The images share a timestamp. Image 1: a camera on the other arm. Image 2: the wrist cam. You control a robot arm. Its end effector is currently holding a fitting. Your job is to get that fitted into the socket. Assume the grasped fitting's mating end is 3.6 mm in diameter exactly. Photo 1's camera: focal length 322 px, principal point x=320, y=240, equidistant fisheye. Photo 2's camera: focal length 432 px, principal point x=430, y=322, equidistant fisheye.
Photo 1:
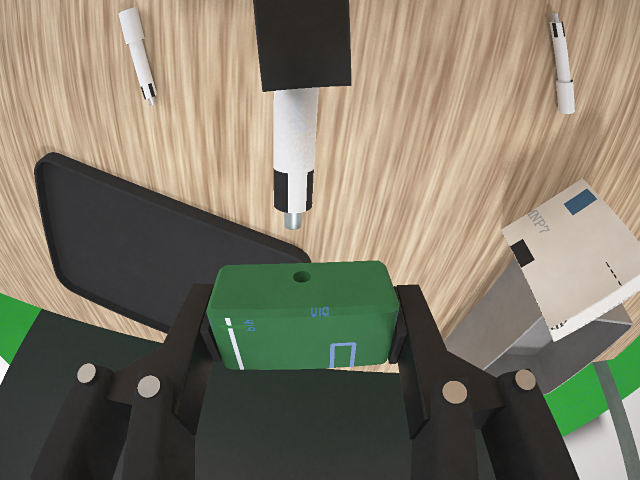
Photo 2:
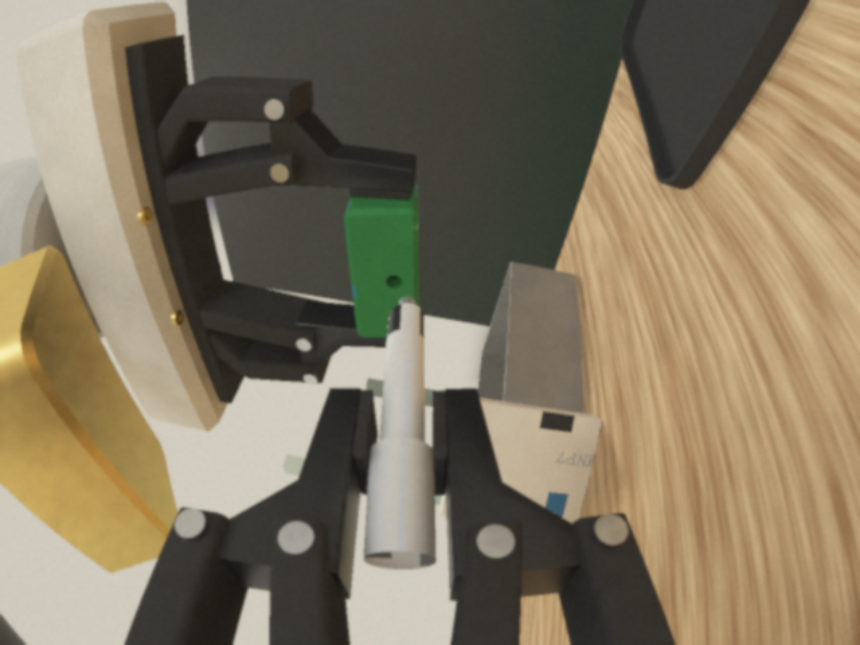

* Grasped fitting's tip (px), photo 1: x=292, y=225
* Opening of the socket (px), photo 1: x=302, y=276
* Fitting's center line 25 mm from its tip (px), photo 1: x=295, y=99
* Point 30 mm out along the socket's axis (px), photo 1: x=296, y=132
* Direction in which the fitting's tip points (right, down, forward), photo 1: [-0.05, 0.85, 0.53]
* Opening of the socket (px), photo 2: x=393, y=281
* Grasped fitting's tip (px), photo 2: x=407, y=302
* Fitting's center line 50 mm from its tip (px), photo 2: x=400, y=523
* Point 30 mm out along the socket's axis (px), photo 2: x=385, y=371
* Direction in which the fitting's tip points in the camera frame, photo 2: [-0.01, -0.68, 0.73]
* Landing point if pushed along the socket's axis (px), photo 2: x=408, y=276
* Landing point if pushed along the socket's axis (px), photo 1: x=295, y=266
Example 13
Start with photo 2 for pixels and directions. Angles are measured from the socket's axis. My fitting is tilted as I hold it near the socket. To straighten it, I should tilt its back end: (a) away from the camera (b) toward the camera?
b
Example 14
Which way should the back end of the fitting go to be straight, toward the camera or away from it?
Toward the camera, by 3°.
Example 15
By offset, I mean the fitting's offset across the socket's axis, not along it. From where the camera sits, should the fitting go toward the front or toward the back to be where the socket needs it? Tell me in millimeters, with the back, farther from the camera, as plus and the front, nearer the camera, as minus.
+1.8 mm
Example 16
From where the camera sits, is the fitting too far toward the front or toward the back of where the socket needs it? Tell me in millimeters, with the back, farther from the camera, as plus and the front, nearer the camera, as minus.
-1.8 mm
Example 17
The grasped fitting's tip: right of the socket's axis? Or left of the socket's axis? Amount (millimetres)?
Right, 3.4 mm
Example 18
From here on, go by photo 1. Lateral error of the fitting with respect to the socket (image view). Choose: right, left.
Left
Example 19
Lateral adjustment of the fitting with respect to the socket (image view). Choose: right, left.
Right
